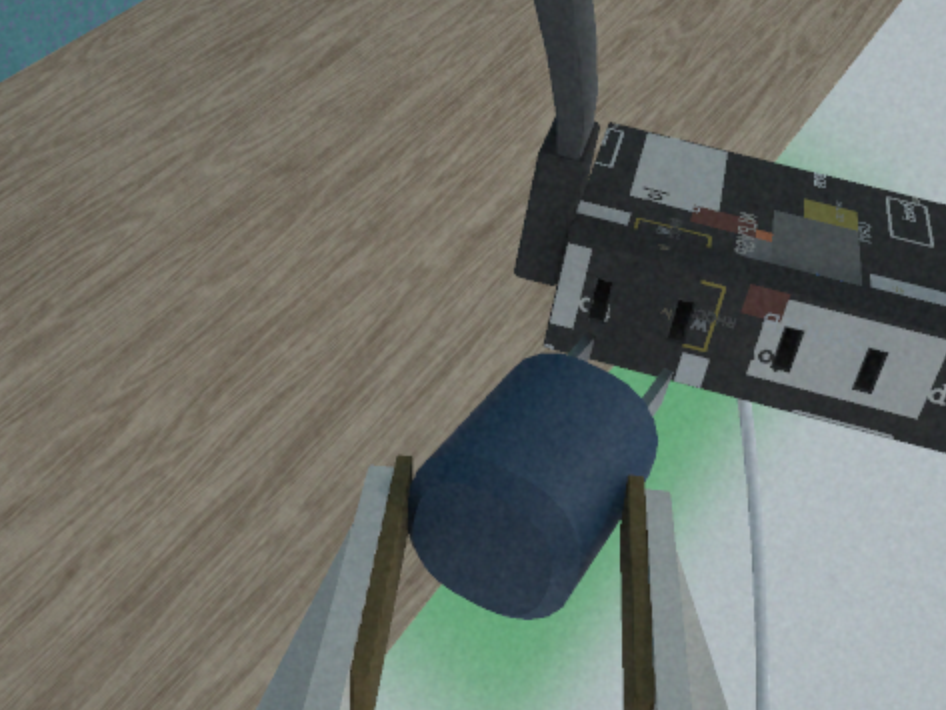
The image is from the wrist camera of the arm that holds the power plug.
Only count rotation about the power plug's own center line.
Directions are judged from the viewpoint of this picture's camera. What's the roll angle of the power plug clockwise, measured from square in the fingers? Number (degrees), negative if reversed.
10
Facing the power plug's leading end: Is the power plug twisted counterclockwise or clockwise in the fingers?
counterclockwise
